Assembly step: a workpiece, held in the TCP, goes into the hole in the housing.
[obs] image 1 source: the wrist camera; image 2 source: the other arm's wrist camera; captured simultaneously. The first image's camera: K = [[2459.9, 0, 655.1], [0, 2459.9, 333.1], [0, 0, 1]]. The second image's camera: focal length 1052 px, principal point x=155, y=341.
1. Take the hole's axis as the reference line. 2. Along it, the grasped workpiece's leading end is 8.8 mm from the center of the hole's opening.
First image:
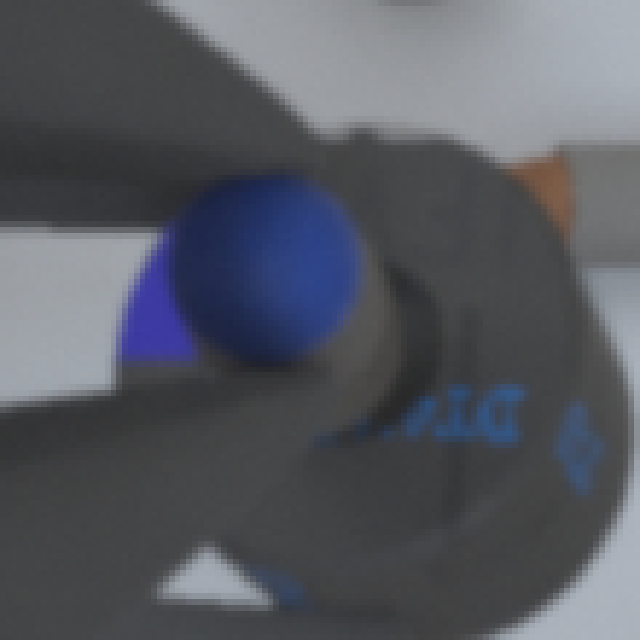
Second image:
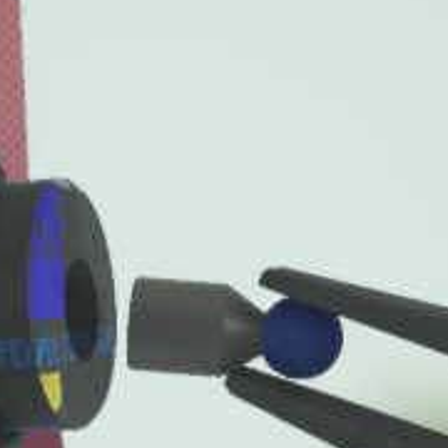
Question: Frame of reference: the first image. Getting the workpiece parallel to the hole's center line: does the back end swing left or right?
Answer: Left
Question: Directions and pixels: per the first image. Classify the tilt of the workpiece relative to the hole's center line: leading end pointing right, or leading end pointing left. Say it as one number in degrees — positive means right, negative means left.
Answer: -10
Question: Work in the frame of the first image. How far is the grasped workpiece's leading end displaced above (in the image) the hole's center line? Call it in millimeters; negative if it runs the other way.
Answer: -2.8
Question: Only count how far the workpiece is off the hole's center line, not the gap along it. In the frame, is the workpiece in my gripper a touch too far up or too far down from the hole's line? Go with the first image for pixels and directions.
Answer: down
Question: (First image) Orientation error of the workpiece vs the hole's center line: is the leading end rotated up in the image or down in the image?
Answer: Up
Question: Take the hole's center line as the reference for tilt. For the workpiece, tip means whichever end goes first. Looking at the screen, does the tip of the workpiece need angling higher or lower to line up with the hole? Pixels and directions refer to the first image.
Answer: Lower
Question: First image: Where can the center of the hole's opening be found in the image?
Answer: x=344, y=348
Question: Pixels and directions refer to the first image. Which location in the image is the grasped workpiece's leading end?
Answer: x=308, y=344
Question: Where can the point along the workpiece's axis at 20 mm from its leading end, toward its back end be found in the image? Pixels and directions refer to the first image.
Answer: x=278, y=291
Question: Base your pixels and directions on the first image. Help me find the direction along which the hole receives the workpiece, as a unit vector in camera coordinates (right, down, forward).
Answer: [0.15, 0.35, 0.92]
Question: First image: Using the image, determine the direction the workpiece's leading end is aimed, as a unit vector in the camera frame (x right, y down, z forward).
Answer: [-0.02, 0.20, 0.98]
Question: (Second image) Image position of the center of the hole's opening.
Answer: x=82, y=309
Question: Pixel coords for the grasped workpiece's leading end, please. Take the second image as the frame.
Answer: x=132, y=323
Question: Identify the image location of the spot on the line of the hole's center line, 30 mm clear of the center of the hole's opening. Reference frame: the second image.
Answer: x=256, y=298
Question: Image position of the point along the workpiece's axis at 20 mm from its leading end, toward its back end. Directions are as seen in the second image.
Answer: x=251, y=333
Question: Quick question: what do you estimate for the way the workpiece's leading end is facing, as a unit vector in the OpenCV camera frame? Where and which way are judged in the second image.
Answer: [-0.99, -0.09, 0.07]
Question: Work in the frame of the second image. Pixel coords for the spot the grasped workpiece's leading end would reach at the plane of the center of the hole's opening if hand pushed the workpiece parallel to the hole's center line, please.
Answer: x=82, y=325
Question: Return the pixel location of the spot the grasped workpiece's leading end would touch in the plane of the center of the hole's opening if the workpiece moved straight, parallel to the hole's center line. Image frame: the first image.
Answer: x=337, y=379
